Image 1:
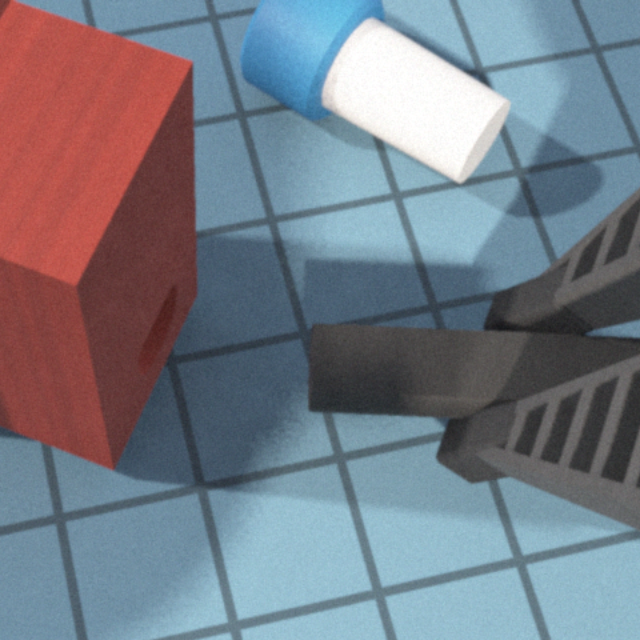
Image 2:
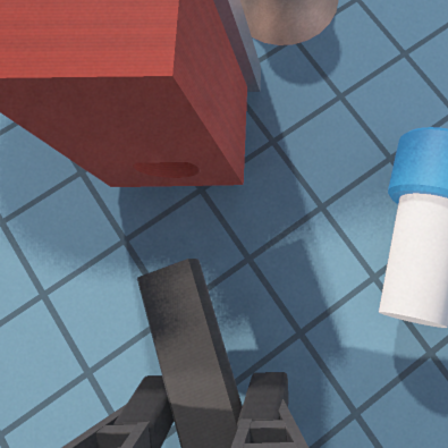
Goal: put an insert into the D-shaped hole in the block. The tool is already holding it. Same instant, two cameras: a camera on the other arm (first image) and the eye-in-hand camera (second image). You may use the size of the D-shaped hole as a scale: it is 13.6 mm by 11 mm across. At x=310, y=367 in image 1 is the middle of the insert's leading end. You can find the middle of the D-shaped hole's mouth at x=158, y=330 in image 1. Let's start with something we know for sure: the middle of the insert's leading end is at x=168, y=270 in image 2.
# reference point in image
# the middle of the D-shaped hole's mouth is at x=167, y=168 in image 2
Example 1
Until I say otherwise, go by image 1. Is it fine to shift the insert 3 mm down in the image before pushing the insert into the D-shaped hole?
Not yet. Swing the insert's rear end 18° down in the image and 8° toward the camera, pivoting on its leading end. Then make that move, and slide it straight in.
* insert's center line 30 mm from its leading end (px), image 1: x=529, y=377
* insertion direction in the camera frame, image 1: [-0.93, -0.35, 0.14]
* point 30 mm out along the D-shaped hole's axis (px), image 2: x=155, y=312
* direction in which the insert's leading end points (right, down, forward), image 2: [-0.36, -0.89, 0.28]
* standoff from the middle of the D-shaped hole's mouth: 22 mm
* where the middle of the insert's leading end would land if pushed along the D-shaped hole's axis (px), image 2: x=176, y=167
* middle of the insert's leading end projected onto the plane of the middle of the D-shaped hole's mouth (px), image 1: x=164, y=313
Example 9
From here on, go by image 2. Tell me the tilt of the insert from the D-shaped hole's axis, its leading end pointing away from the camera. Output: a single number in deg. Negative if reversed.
7
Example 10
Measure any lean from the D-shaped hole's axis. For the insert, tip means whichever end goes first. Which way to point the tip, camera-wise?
Toward the camera.
